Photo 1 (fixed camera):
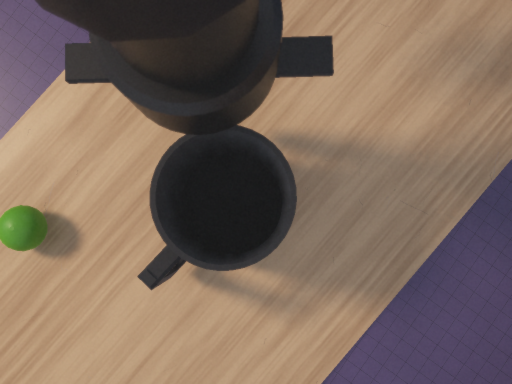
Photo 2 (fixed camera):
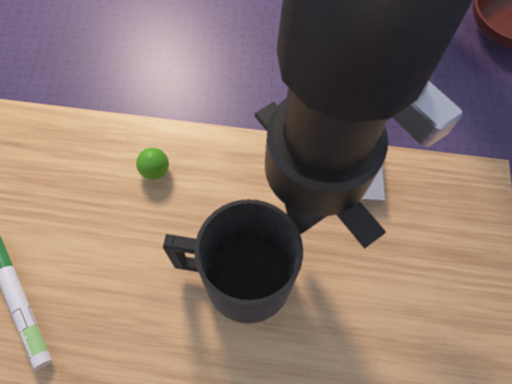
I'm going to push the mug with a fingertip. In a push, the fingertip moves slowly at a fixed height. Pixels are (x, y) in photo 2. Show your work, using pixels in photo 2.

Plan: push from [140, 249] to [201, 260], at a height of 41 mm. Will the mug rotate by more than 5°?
Center of mass: [242, 267]
Looking along the push, its line passes 1 mm left of the center of mass.
That leaves almost no lever to turn it.
Answer: No
